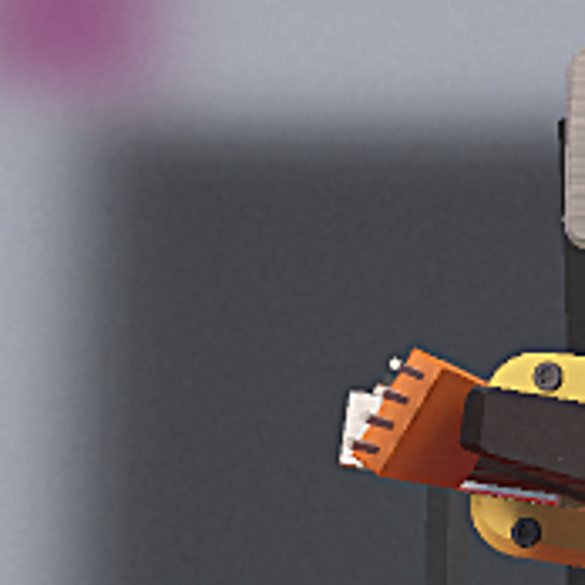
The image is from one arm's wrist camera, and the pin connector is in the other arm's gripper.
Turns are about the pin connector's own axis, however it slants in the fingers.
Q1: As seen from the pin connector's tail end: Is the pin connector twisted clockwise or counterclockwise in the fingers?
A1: counterclockwise
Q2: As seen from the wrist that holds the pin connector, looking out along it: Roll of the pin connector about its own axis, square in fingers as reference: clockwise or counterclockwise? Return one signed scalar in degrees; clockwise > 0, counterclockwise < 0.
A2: -24.1
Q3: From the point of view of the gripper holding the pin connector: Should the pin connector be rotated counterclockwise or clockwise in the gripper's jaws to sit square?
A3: clockwise
